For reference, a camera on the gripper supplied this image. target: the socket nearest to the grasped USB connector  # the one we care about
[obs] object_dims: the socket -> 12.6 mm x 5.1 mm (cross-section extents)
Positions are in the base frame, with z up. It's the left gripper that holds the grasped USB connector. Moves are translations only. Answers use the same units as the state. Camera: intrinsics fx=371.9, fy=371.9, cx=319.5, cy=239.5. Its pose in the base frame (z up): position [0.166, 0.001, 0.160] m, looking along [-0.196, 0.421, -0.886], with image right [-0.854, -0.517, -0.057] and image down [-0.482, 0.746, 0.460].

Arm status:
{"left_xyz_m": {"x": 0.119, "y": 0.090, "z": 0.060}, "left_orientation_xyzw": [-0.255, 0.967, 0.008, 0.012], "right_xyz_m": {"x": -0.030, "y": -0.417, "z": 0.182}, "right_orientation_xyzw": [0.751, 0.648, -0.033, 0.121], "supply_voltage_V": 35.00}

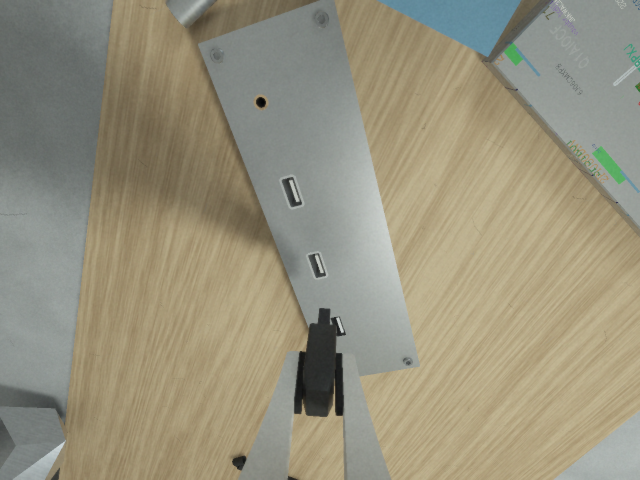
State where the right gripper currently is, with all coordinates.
{"x": -0.030, "y": -0.417, "z": 0.182}

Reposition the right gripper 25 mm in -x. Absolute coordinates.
{"x": -0.055, "y": -0.417, "z": 0.182}

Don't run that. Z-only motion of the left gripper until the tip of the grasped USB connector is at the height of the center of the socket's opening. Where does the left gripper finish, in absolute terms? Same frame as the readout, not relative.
{"x": 0.119, "y": 0.090, "z": 0.034}
